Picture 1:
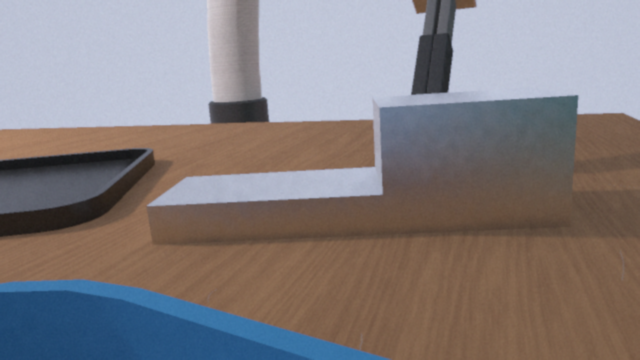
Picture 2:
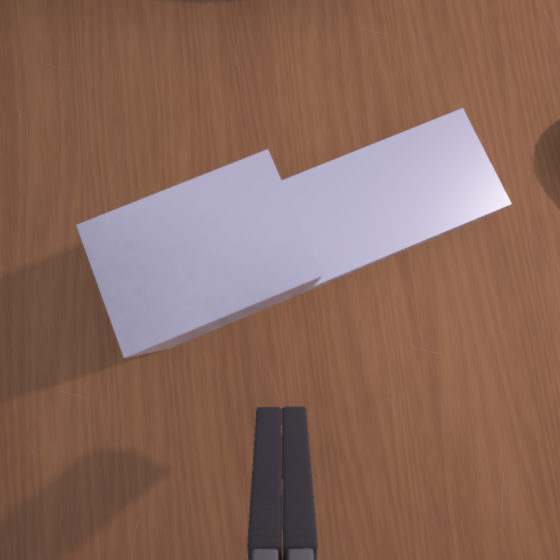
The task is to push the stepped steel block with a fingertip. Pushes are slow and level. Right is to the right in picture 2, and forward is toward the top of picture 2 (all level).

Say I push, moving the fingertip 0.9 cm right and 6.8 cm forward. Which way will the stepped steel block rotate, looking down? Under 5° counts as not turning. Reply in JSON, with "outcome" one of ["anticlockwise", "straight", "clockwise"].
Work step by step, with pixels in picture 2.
The push goes from (281, 424) to (306, 231).
In picture 2, it goes mostly up.
The center of mass is at (269, 241). Projected to the push's height, it's at (268, 230).
The push's line passes right of the center of mass.
Pushing up, right of the center of mass, turns it counterclockwise.
Answer: {"outcome": "anticlockwise"}

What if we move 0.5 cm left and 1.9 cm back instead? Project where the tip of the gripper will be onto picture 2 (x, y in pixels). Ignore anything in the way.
(267, 482)

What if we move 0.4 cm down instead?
(282, 421)

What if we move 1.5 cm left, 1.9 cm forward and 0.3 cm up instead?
(237, 368)

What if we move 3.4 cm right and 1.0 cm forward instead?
(380, 393)
